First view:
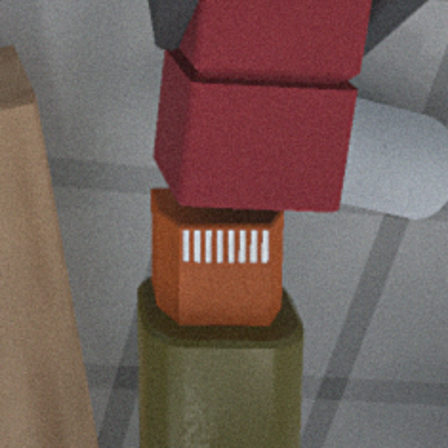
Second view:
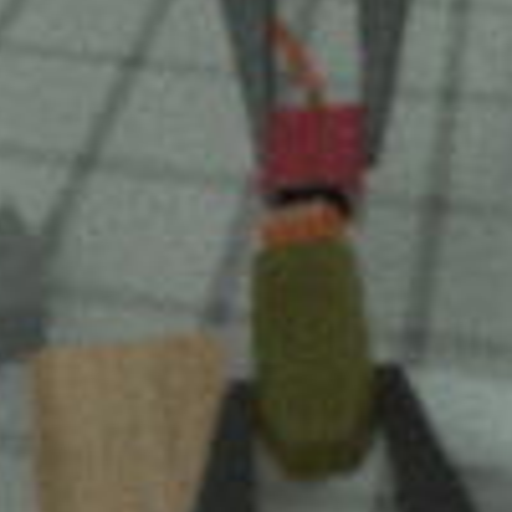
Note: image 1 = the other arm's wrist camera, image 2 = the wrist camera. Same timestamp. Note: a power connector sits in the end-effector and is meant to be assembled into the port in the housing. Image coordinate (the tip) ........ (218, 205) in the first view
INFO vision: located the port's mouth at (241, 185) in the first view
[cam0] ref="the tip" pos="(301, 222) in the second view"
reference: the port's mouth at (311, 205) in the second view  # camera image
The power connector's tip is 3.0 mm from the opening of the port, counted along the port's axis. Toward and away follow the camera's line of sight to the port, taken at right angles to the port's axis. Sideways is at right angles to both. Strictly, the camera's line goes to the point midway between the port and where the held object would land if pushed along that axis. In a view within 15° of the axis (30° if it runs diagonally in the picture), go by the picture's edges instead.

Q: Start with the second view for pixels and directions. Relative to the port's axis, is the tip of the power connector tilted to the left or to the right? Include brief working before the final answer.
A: Tip at (301, 222)
50 mm back along its center line: (321, 455)
If it were straight, that would be at (274, 449)
The difference has a component of 47.0 px to the right
At about 7.7 px/mm, that's 47.0 / 7.7 = 6.1 mm
Its rear end leans asin(6.1 / 50) = 7° that way, so its tip points to the left
Final answer: left

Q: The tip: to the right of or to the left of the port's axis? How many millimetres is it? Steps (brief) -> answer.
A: Tip at (301, 222), port at (311, 205)
Gap along the axis ≈ 3.0 mm
Pushed straight in, it lands at (302, 211)
Its miss has a component of 8.5 px to the left
Scale that way ≈ 6.17 px/mm
Offset = 8.5 / 6.17 = 1.4 mm
Final answer: 1.4 mm left

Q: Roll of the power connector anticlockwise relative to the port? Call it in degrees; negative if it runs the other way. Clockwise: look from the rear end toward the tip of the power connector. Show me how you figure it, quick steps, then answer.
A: Across its tip, its midline runs from (262, 230) to (340, 214)
Matched to the port, that would run from (261, 227) to (340, 218)
So it's rolled about 6° anticlockwise
Final answer: 6

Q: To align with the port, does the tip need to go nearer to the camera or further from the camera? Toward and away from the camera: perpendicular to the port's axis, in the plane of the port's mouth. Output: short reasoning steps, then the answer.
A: The second view: tip at (301, 222), port at (311, 205)
The first view: tip at (218, 205), port at (241, 185)
Let g be the gap along the axis, d the offset away from the second view's camera, and s the offset to the right in the second view
s ≈ -1.4 mm
In the second view it looks 3.0 mm out along the axis: 0.59 g + 0.81 d = 3.0
In the first view it looks 2.5 mm out along the axis: 0.91 g - 0.35 d - 0.22 s = 2.5
Solving: g = 3.0 mm, d = 1.5 mm
Final answer: nearer

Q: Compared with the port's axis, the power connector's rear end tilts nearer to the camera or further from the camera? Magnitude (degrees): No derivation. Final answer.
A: 1° further
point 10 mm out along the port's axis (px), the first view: (229, 274)
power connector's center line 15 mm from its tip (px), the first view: (216, 331)
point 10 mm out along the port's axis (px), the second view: (307, 242)
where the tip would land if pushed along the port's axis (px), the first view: (221, 178)
